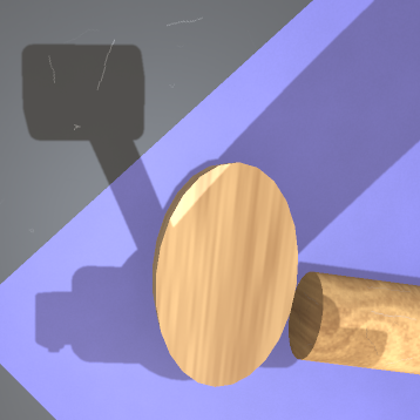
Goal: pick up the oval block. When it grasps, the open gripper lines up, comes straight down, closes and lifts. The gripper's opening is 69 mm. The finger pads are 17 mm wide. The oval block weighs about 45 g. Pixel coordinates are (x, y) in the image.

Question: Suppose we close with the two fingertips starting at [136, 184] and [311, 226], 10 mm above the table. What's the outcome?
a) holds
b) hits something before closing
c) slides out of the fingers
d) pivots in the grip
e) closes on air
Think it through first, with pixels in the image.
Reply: Way in: clear.
The fingers overlap it by 12 mm from their tips.
Width at the pads: 46 mm
Once gripped, the pads press on it about 20° from head-on.
Weight: about 45 g
Center of mass: [221, 275], 26 mm horizontally from the middle of where it's gripped
The pads can hold that.
Answer: a
